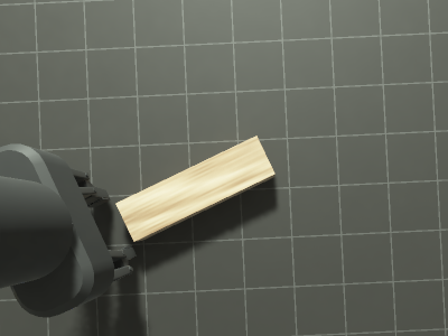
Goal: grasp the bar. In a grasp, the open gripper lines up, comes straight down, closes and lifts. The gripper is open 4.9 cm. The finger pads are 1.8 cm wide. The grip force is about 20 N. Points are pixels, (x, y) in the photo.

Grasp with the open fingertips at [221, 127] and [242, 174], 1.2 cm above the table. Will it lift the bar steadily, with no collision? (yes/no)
no
